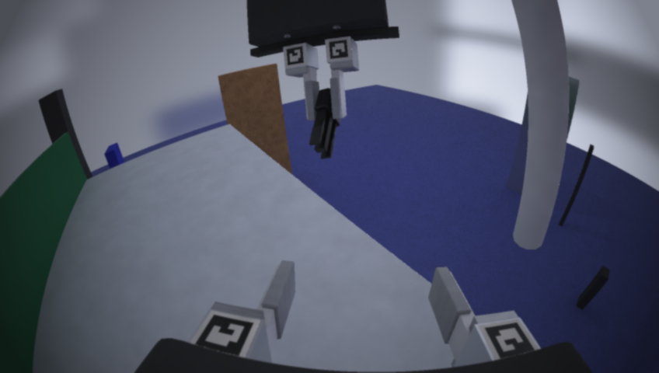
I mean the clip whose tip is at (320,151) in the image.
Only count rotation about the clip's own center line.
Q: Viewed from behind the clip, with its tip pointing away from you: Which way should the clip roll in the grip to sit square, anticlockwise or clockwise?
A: anticlockwise

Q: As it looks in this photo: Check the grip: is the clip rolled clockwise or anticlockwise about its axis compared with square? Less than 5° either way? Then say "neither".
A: anticlockwise
